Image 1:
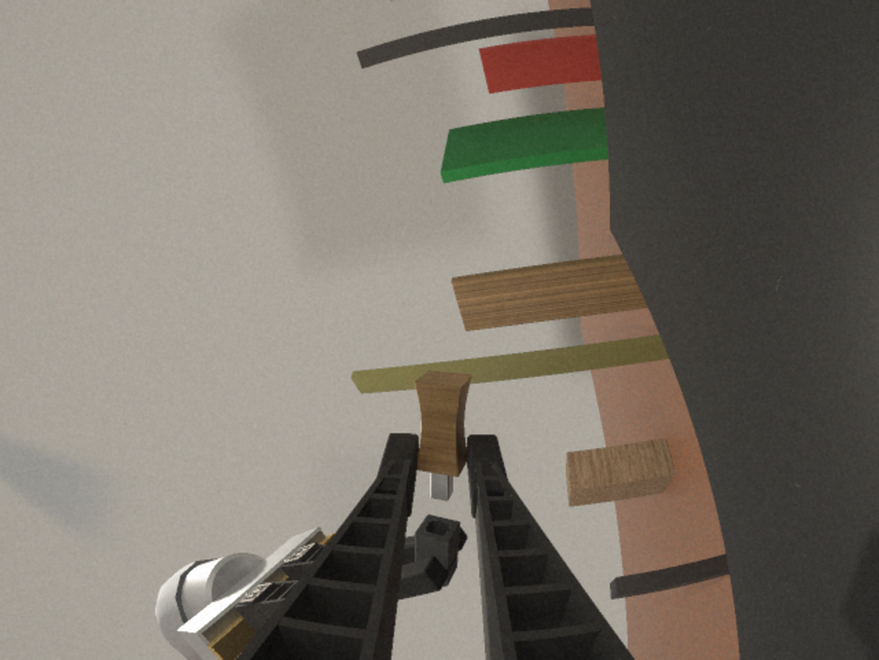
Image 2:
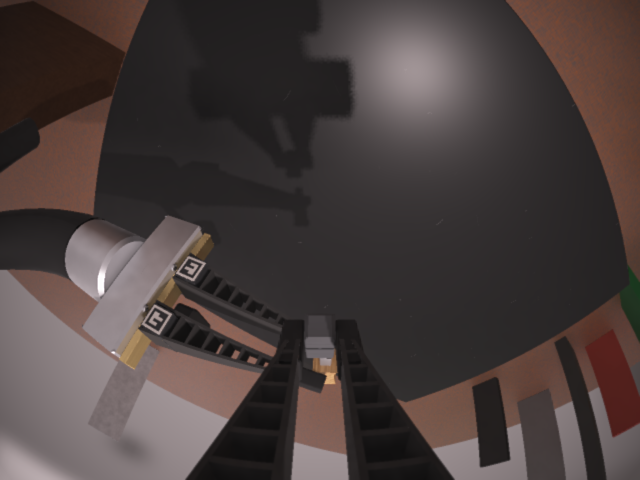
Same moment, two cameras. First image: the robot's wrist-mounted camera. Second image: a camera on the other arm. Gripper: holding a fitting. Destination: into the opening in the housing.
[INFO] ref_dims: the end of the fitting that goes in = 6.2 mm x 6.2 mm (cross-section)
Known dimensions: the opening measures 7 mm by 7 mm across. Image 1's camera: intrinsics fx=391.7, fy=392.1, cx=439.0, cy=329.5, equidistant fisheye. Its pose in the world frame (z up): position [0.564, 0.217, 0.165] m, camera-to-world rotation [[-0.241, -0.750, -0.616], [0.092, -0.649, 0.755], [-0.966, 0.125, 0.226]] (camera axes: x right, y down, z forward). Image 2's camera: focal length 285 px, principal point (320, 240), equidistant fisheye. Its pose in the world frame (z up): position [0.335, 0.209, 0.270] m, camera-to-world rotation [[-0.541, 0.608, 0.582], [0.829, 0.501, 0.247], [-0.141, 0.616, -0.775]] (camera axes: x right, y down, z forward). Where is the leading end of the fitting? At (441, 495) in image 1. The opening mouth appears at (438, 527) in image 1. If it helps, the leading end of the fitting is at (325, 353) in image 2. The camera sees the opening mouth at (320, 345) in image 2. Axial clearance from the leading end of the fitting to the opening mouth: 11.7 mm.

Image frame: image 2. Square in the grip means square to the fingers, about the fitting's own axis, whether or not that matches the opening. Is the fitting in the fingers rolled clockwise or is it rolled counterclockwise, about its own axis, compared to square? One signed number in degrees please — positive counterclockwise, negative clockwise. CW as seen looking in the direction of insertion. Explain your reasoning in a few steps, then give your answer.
Across its leading end, its midline runs from (319, 353) to (331, 353)
Square in the fingers, that would run from (320, 351) to (331, 355)
So it's rolled about 17° clockwise
=> -17

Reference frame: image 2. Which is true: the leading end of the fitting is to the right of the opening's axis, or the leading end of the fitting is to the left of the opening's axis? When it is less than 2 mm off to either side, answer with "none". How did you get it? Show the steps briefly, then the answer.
Leading end at (325, 353), opening at (320, 345)
Gap along the axis ≈ 11.7 mm
Pushed straight in, it lands at (326, 345)
Its miss has a component of 6.3 px right
Scale that way ≈ 2.13 px/mm
Offset = 6.3 / 2.13 = 3.0 mm
=> Right
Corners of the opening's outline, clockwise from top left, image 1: (432, 519), (451, 523), (444, 535), (424, 530)
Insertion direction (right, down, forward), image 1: [-0.03, 0.99, 0.17]
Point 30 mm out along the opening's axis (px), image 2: (320, 363)
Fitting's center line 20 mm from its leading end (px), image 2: (325, 364)
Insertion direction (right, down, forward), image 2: [0.00, -0.65, -0.76]
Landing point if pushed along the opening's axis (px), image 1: (441, 522)
